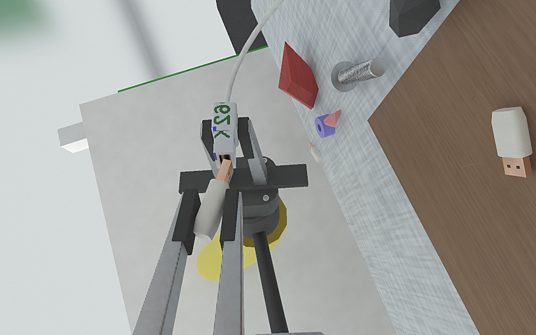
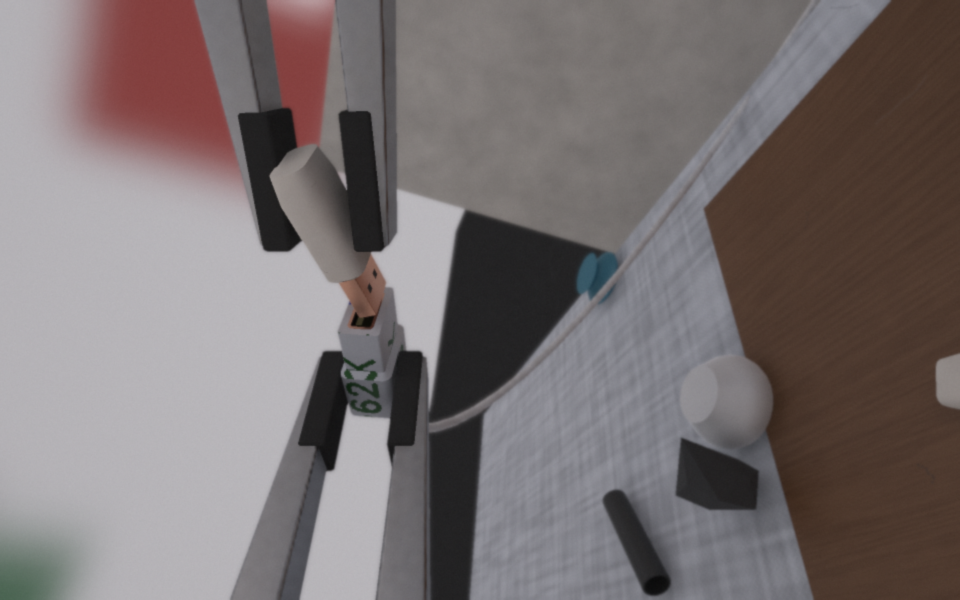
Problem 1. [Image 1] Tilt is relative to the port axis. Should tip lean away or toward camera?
away
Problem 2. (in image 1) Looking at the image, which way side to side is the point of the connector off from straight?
Right
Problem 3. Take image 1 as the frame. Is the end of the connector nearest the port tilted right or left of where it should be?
right
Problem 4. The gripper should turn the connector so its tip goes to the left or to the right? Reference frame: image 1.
So the tip goes to the left.
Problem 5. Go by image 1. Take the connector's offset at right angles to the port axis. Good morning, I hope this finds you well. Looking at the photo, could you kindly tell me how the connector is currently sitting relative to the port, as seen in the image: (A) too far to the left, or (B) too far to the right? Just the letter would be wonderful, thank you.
B
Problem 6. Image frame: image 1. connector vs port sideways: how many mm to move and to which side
1.9 mm, left
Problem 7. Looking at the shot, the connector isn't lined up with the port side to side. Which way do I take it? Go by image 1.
Left
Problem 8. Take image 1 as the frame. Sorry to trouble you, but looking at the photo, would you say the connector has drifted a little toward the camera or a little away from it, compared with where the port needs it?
toward
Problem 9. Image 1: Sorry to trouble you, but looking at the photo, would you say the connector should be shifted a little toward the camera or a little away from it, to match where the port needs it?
away
